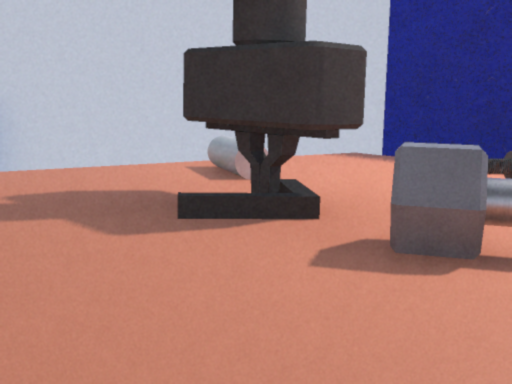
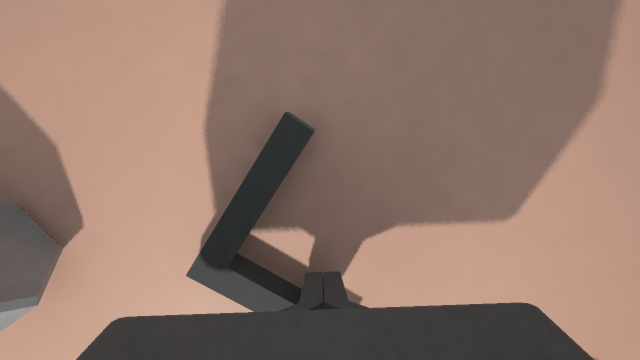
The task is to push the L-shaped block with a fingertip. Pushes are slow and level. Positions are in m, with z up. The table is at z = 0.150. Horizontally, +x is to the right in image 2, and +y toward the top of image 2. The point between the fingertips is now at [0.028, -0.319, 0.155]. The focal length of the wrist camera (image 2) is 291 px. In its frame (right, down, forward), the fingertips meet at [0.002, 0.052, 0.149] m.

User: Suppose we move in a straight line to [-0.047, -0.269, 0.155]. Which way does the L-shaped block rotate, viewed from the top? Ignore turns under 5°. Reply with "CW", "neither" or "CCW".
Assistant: neither

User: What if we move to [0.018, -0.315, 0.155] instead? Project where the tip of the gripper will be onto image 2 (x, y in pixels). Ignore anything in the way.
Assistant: [303, 275]
